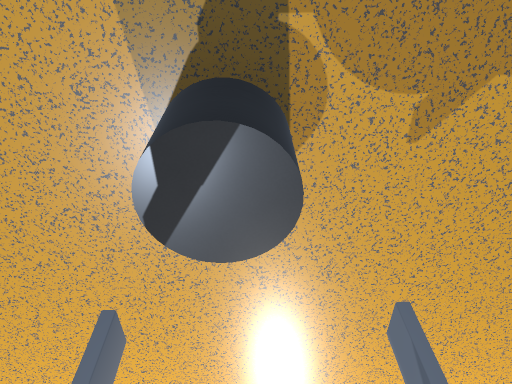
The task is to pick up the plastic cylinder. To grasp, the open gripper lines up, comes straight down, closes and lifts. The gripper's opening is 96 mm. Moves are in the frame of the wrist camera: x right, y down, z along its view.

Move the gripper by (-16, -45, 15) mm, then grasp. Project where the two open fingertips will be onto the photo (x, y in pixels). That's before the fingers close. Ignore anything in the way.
(96, 198) and (336, 192)

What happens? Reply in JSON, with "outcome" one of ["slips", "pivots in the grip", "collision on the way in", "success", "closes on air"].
{"outcome": "success"}

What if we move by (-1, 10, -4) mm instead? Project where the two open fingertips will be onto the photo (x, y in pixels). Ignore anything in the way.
(115, 361) and (393, 353)

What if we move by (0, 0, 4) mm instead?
(125, 322) and (386, 314)

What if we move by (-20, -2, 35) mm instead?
(106, 292) and (317, 287)
